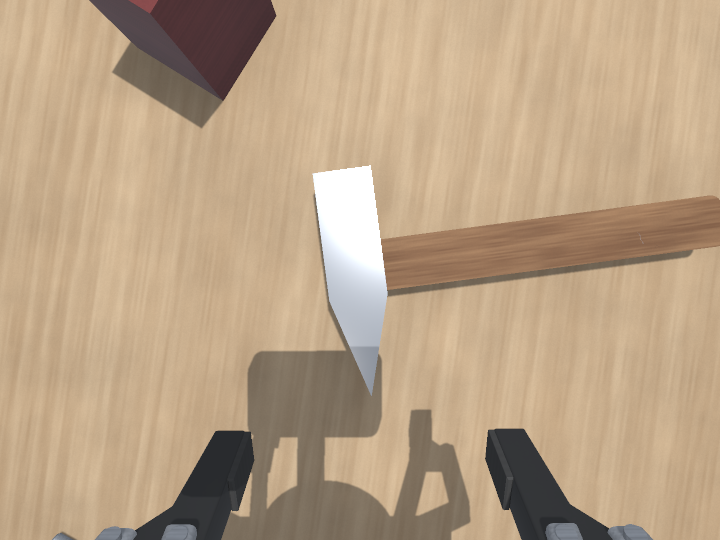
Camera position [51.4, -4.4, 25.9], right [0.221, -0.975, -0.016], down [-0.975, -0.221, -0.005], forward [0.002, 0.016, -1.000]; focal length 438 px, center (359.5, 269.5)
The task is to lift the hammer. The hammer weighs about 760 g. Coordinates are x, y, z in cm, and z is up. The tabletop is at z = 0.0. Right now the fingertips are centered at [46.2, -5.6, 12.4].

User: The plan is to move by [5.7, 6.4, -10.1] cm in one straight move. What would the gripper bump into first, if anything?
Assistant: The hammer

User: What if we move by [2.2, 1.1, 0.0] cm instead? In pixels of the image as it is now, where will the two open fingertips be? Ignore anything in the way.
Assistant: [234, 368] and [467, 366]

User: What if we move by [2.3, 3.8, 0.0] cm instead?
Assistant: [151, 346] and [382, 344]

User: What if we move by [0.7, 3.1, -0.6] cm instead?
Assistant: [170, 395] and [393, 393]
